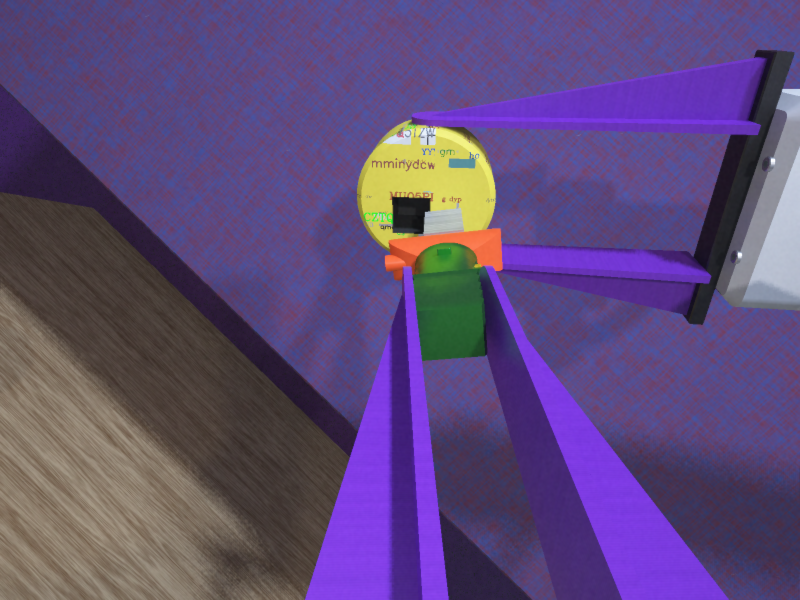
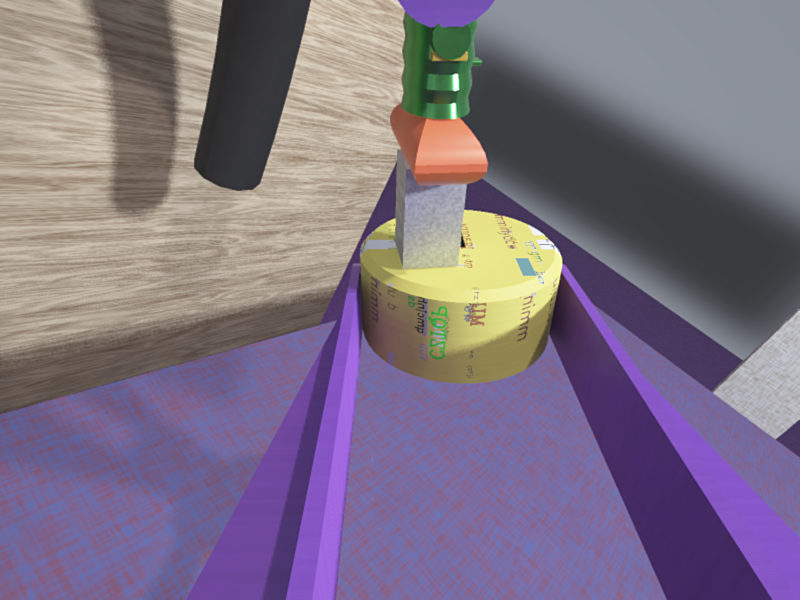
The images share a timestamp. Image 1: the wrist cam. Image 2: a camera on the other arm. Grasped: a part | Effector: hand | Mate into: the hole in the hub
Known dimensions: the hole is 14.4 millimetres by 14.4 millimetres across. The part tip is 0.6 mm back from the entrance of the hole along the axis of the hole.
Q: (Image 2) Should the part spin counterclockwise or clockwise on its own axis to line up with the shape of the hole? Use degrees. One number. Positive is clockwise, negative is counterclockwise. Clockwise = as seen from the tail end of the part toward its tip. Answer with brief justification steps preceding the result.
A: Across its tip, its midline runs from (399, 256) to (450, 253)
Matched to the hole, that would run from (399, 254) to (450, 255)
So it's rolled about 8° counterclockwise
So: 8
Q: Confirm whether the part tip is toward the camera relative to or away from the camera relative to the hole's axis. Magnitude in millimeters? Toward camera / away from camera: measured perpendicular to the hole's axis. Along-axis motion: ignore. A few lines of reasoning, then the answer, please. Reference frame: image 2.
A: Image 2: tip at (425, 254), hole at (435, 235)
Image 1: tip at (444, 226), hole at (411, 215)
Let g be the gap along the axis, d the offset away from image 2's camera, and s the offset to the right in image 2
s ≈ -2.6 mm
In image 2 it looks -4.8 mm out along the axis: 0.91 g + 0.41 d = -4.8
In image 1 it looks 13.3 mm across the axis (right is positive): -0.99 d - 0.15 s = 13.3
Solving: g = 0.6 mm, d = -13.0 mm
So: 13.0 mm toward
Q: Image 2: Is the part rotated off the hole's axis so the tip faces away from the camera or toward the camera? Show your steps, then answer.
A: If it were straight, the part would be seen about 64° from end-on
It's seen about 62° from end-on
Its tail end leans 64 - 62 = 2° toward the camera, so its tip points away from the camera
So: Away
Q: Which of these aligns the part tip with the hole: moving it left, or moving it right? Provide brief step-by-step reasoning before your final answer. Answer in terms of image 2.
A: Tip at (425, 254), hole at (435, 235)
Gap along the axis ≈ 0.6 mm
Pushed straight in, it lands at (425, 257)
Its miss has a component of 9.9 px left
Scale that way ≈ 3.88 px/mm
Offset = 9.9 / 3.88 = 2.6 mm
So: Right
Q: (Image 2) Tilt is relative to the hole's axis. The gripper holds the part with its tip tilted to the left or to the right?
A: The tip is tilted to the left.
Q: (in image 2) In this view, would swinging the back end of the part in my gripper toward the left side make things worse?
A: No
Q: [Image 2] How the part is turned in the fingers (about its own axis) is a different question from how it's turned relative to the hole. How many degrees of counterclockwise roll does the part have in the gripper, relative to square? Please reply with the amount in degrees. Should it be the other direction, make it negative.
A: 8
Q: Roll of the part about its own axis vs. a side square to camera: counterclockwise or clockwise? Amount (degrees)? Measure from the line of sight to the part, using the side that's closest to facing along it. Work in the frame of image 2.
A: 12° counterclockwise
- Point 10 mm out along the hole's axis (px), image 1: (408, 225)
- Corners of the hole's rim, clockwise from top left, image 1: (392, 196), (430, 197), (429, 234), (392, 232)
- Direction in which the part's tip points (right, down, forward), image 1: [0.07, -0.46, 0.89]
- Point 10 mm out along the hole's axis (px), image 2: (437, 200)
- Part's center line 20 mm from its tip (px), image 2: (430, 176)
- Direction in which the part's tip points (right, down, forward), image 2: [-0.02, 0.84, 0.55]
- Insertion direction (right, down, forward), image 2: [0.00, 0.86, 0.52]
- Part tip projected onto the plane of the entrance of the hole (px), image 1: (444, 225)
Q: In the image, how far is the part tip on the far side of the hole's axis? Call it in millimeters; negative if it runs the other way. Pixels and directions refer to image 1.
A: 1.9
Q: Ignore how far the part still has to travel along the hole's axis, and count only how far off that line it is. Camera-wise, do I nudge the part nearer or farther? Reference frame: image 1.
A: nearer
